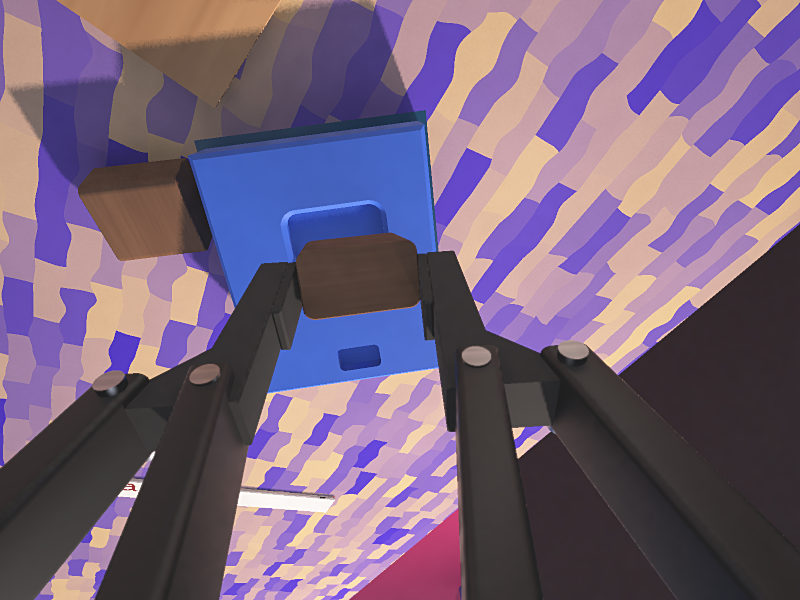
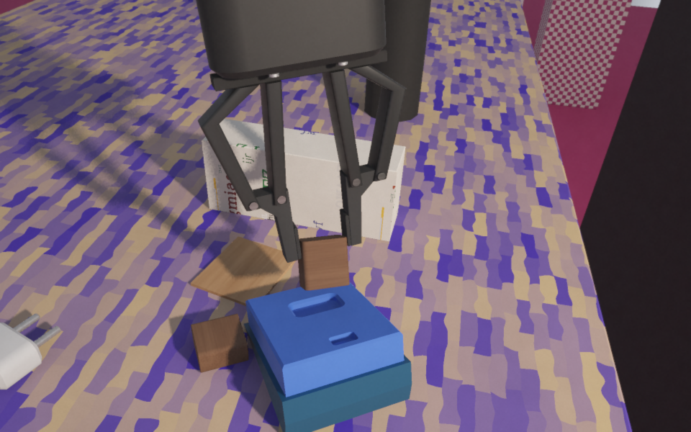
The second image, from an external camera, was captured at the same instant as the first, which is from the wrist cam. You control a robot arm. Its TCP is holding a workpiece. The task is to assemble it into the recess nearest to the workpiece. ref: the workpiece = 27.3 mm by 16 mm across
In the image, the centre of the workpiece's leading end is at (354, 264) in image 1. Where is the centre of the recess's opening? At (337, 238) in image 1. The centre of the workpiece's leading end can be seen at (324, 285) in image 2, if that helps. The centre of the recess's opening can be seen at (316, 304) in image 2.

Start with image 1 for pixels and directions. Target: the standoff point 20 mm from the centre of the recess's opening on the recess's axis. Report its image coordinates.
(333, 260)
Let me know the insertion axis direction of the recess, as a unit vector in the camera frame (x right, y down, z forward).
[-0.09, -0.42, 0.91]
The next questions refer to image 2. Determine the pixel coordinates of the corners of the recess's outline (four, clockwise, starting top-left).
(289, 304), (333, 293), (344, 304), (297, 317)
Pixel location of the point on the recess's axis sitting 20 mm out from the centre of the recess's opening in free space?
(313, 274)
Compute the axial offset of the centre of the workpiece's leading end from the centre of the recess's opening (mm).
13.4
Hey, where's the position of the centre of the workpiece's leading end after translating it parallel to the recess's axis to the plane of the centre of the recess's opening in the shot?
(326, 305)
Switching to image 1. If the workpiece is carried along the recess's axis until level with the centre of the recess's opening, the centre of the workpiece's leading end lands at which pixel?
(354, 249)
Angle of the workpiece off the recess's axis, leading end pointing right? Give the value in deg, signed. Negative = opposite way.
-2
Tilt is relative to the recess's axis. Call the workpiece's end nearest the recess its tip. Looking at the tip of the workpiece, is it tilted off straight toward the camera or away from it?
Away
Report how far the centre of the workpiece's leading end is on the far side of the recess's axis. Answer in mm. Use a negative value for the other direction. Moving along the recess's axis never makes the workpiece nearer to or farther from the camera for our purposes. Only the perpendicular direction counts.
3.0
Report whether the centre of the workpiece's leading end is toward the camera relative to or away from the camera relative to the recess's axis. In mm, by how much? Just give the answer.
3.0 mm away
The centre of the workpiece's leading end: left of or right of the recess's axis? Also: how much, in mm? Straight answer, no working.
5.8 mm right
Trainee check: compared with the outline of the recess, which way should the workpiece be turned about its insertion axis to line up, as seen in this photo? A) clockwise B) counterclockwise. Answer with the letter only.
B
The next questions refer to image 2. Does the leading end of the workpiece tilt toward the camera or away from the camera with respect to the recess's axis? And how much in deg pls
13° toward
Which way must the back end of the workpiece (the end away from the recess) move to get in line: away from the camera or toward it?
Toward it
